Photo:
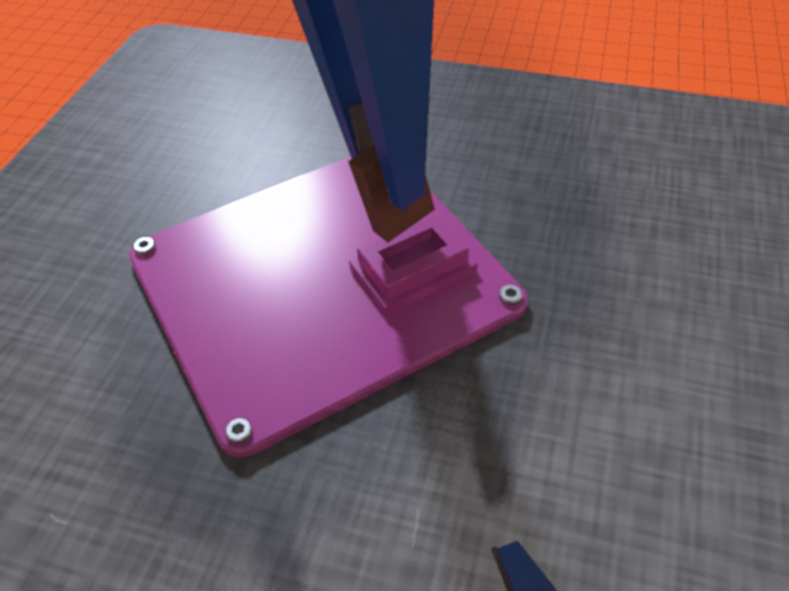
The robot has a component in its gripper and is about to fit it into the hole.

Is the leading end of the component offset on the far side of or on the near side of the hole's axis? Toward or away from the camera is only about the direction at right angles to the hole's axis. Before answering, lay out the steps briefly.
Leading end at [404, 221], hole at [412, 248]
Gap along the axis ≈ 6.6 mm
Pushed straight in, it lands at [404, 238]
Its miss has a component of 10.4 px to the far side
Scale that way ≈ 2.52 px/mm
Offset = 10.4 / 2.52 = 4.1 mm
Answer: far side

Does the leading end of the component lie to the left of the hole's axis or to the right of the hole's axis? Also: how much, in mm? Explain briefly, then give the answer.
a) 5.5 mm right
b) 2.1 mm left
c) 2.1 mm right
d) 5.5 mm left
Leading end at [404, 221], hole at [412, 248]
Gap along the axis ≈ 6.6 mm
Pushed straight in, it lands at [404, 238]
Its miss has a component of 7.4 px left
Scale that way ≈ 3.51 px/mm
Offset = 7.4 / 3.51 = 2.1 mm
Answer: b

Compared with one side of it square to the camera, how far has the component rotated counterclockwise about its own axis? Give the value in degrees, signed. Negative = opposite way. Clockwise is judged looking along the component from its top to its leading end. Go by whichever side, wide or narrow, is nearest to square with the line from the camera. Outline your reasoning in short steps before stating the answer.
Across its leading end, its midline runs from [382, 237] to [426, 206]
Square to the camera, that would run from [377, 230] to [431, 213]
So it's rolled about 26° counterclockwise
Answer: +26

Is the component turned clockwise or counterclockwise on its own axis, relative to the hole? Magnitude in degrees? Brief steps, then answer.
Across its leading end, its midline runs from [382, 237] to [426, 206]
Matched to the hole, that would run from [380, 235] to [428, 207]
So it's rolled about 6° counterclockwise
Answer: 6° counterclockwise

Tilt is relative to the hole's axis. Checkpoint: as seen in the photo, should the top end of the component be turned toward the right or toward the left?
right

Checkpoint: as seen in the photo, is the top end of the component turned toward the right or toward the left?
left
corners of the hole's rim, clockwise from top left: [377, 251], [431, 227], [447, 245], [392, 270]
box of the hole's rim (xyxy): [377, 227, 447, 270]
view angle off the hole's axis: 44°
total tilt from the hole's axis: 12°
